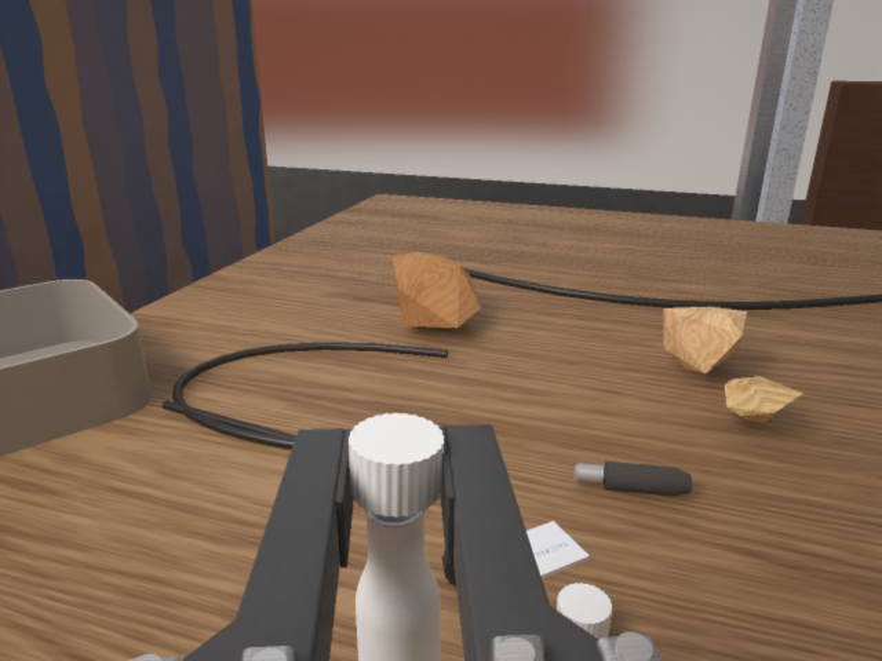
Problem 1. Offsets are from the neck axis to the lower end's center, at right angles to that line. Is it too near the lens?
Yes
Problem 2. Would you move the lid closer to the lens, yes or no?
No
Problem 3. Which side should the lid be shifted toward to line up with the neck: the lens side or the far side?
the far side
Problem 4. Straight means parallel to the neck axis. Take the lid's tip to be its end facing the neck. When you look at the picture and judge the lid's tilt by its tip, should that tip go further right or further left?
The tip should go further right.
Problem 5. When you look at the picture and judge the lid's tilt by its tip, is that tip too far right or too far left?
The tip is too far left.
